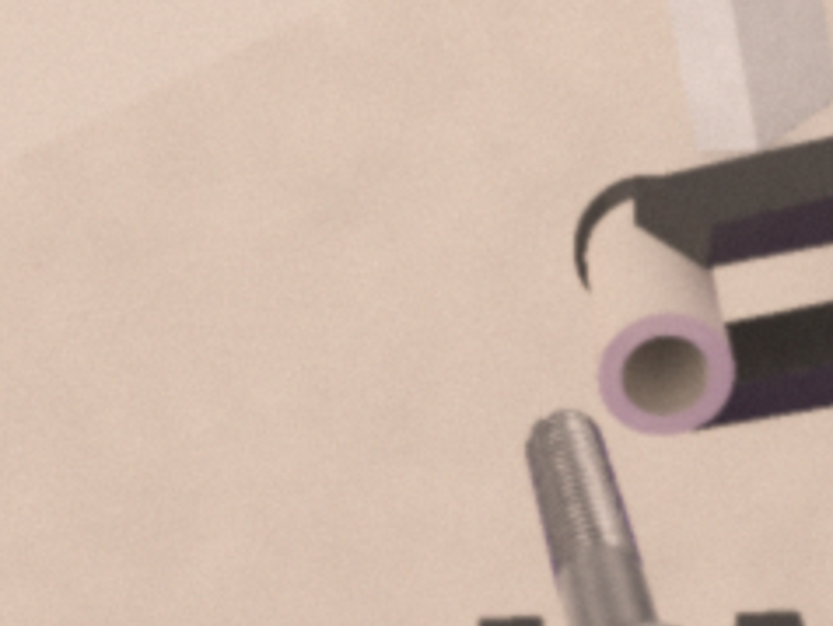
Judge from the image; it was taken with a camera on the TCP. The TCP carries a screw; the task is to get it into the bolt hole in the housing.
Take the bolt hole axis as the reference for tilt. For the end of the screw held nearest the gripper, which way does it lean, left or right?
right
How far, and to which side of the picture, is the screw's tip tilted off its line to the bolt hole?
6° to the left
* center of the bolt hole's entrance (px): (665, 375)
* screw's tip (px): (563, 442)
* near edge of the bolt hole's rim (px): (661, 335)
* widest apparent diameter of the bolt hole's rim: 90 px
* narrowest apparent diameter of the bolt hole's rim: 80 px
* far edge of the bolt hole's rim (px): (668, 415)
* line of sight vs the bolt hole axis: 27 degrees
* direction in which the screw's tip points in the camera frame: [-0.09, -0.60, 0.79]
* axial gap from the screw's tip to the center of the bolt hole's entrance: 12.7 mm
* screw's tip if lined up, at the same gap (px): (674, 434)
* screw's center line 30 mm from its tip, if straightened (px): (571, 611)
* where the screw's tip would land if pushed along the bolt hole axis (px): (560, 384)
